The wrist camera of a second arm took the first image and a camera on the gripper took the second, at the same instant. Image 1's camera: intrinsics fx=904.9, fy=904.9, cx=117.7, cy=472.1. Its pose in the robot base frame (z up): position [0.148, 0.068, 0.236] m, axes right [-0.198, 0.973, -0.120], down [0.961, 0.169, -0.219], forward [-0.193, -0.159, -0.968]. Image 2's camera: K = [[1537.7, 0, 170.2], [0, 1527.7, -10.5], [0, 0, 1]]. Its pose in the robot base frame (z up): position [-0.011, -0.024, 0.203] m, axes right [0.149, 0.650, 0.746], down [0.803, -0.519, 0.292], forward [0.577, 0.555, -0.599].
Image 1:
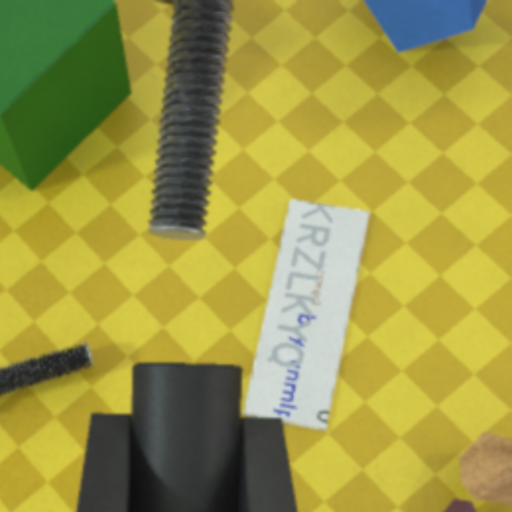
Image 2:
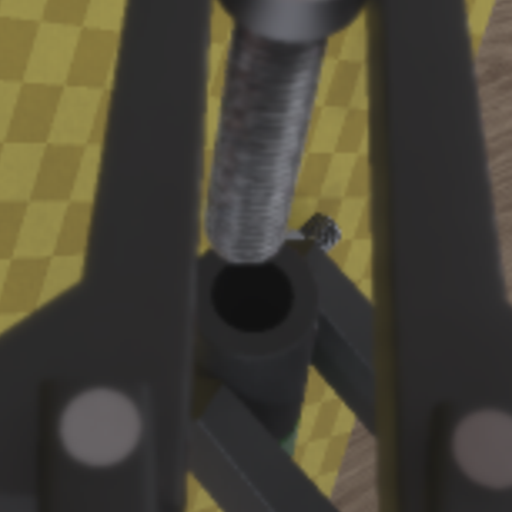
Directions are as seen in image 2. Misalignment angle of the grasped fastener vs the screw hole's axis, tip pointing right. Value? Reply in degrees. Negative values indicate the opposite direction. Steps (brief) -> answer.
Tip at [243, 230]
30 mm back along its center line: [279, 34]
If it were straight, that would be at [258, 53]
The difference has a component of 19.5 px right
At about 12.36 px/mm, that's 19.5 / 12.36 = 1.6 mm
Its back end leans asin(1.6 / 30) = 3° that way, so its tip points left
Answer: -3
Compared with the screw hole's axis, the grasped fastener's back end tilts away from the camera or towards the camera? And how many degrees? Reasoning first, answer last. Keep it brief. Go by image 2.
If it were straight, the grasped fastener would be seen about 28° from end-on
It's seen about 33° from end-on
Its back end leans 33 - 28 = 5° away from the camera, so its tip points towards the camera
Answer: Away, 5°
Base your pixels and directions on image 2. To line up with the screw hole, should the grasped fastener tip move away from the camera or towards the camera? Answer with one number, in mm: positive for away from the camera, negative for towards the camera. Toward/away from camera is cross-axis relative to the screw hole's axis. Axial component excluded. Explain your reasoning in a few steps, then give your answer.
Image 2: tip at [243, 230], screw hole at [252, 294]
Image 1: tip at [176, 235], screw hole at [187, 364]
Let g be the gap along the axis, d the offset away from image 2's camera, and s the offset to the right in image 2
s ≈ -1.5 mm
In image 2 it looks 6.0 mm out along the axis: 0.44 g + 0.9 d + 0.01 s = 6.0
In image 1 it looks 16.8 mm out along the axis: 1.0 g - 0.01 d + 0.03 s = 16.8
Solving: g = 16.8 mm, d = -1.5 mm
Answer: 1.5
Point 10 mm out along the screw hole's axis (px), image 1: [189, 287]
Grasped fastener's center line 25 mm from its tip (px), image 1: [199, 37]
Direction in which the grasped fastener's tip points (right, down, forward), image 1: [-0.11, 0.99, 0.11]
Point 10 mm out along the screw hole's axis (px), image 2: [256, 250]
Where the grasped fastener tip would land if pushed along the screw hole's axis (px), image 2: [237, 305]
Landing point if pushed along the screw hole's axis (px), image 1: [172, 364]
